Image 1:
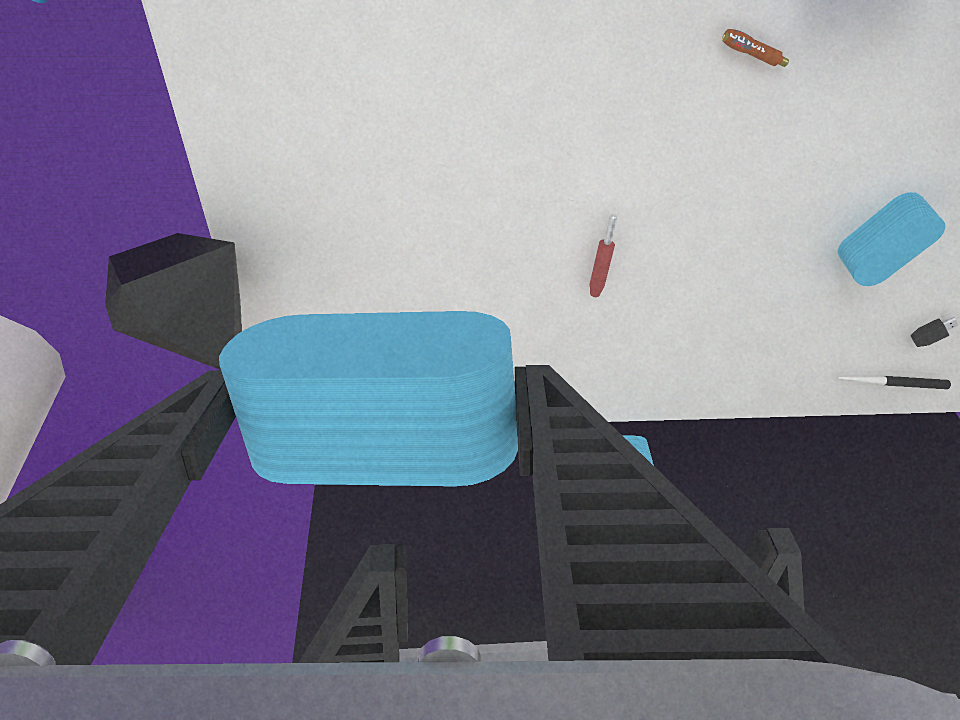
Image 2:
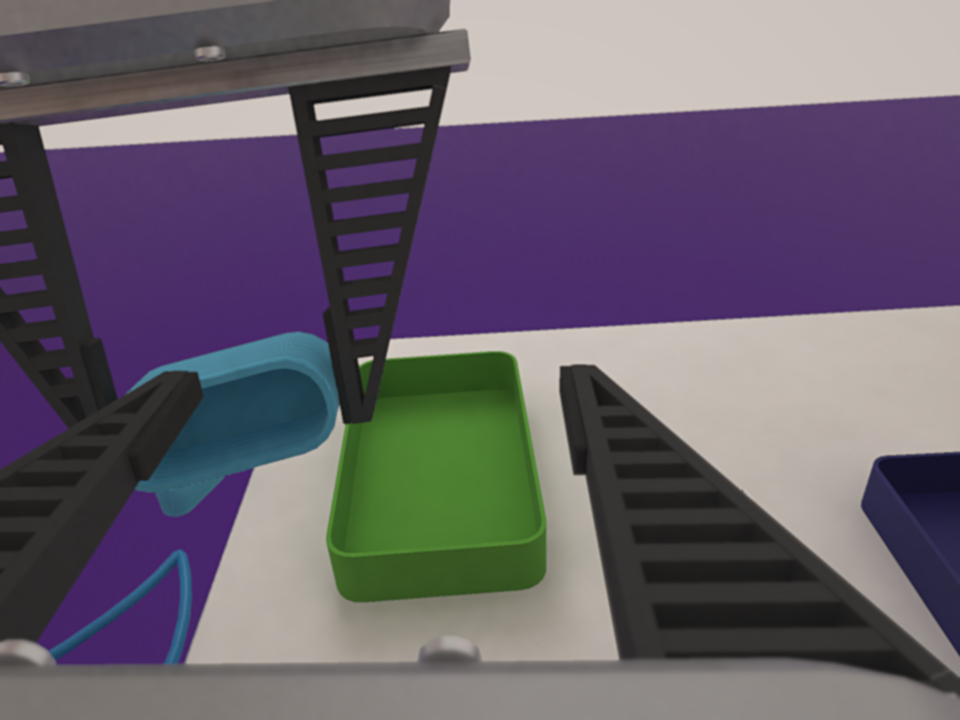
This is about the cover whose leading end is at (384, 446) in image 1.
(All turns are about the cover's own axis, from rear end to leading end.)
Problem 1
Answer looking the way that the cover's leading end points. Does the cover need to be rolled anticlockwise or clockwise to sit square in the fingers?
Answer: Anticlockwise
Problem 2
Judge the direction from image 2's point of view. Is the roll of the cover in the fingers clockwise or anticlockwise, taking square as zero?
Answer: Anticlockwise
